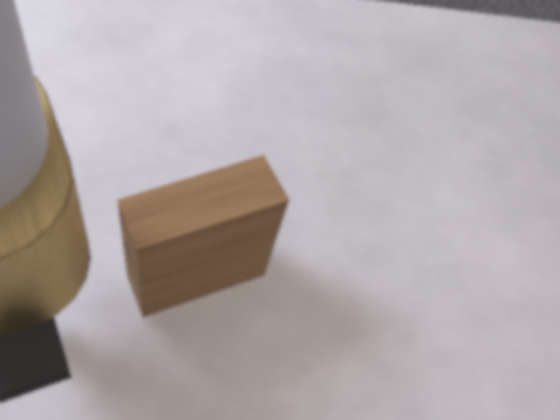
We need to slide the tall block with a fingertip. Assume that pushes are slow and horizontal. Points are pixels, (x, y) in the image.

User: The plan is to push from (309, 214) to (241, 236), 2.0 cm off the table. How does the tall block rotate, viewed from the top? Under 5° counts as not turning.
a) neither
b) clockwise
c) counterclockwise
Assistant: a
